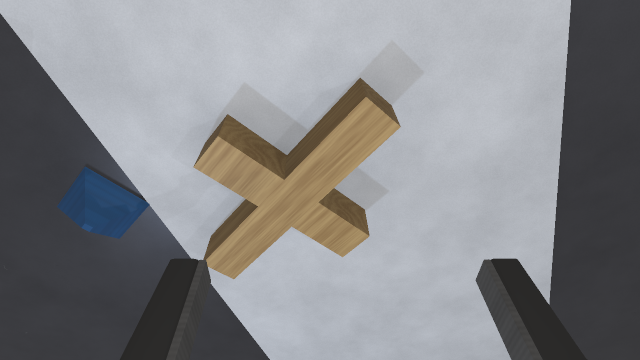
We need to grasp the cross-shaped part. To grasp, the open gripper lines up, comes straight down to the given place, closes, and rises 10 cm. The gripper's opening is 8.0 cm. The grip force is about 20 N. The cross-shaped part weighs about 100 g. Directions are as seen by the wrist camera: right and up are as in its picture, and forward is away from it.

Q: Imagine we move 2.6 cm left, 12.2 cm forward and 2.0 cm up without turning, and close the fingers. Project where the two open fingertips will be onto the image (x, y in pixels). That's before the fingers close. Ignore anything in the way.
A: (226, 190) and (353, 190)

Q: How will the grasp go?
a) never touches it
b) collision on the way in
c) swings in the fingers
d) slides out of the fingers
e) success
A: e

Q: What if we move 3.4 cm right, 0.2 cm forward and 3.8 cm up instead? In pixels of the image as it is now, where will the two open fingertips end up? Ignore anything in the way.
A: (323, 142) and (585, 143)

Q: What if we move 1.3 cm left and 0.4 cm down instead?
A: (163, 282) and (434, 281)
